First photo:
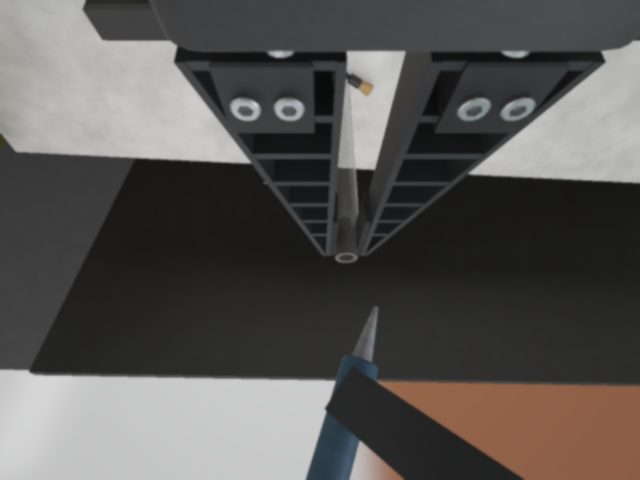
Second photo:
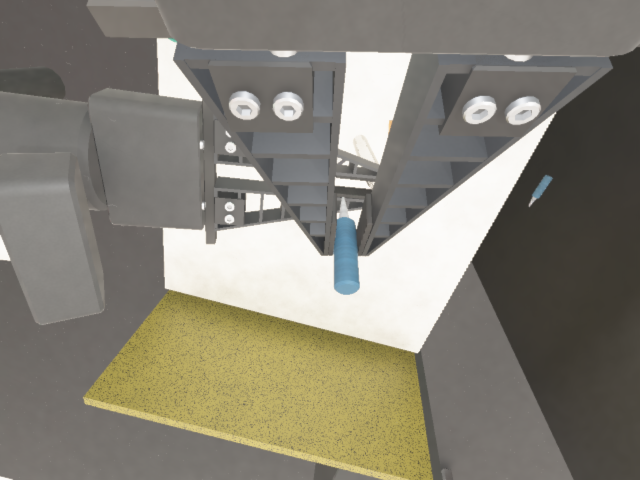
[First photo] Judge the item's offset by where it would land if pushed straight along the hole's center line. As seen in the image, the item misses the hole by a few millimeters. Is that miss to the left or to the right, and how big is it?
To the right, 9.6 mm
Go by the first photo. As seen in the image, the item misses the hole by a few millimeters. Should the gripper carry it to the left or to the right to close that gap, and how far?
To the left, 9.6 mm
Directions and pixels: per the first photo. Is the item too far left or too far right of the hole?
right
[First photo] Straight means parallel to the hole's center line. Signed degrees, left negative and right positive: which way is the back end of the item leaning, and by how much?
-20°
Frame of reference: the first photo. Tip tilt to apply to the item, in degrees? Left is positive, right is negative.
+20°
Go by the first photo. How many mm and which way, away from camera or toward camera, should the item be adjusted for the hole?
25.4 mm away from the camera.
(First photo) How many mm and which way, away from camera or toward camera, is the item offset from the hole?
25.4 mm toward the camera.
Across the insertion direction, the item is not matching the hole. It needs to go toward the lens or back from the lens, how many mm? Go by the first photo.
Back from the lens, 25.4 mm.
